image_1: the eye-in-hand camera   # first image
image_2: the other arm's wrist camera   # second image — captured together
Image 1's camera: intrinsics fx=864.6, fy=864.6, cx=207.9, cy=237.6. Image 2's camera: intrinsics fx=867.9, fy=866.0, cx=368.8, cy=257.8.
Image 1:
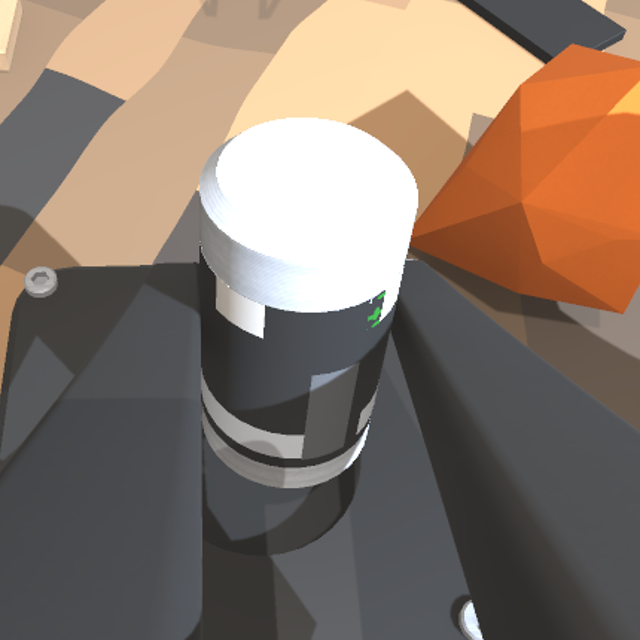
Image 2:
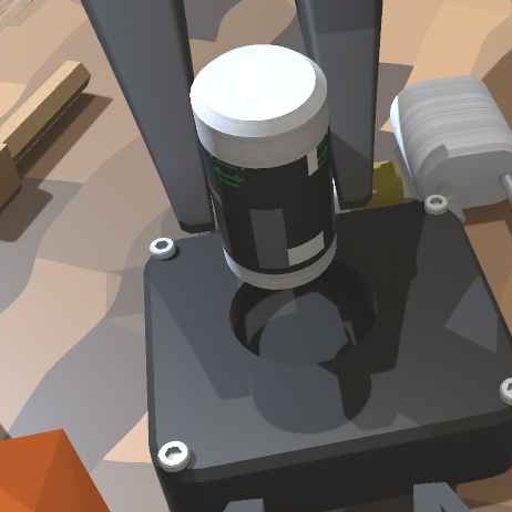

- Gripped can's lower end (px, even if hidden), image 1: (283, 421)
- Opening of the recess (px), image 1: (257, 451)
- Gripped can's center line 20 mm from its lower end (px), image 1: (292, 336)
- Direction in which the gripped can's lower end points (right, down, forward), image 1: [0.00, 0.72, 0.69]
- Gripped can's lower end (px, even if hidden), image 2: (281, 250)
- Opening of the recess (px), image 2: (303, 307)
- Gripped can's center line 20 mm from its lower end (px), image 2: (272, 189)
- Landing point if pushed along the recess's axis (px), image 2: (288, 301)
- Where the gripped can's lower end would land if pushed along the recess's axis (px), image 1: (277, 466)

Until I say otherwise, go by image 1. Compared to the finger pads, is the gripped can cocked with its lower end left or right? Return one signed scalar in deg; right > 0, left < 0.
0

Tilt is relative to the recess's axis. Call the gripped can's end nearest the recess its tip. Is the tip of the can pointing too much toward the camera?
Yes

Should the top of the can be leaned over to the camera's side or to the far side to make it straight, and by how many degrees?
To the camera's side, 8 degrees.

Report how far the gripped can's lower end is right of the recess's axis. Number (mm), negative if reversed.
4

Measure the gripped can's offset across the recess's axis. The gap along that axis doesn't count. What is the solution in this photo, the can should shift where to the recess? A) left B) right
A

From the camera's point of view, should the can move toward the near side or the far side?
Toward the far side.

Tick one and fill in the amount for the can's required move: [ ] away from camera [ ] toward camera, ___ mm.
Away from camera, 2 mm
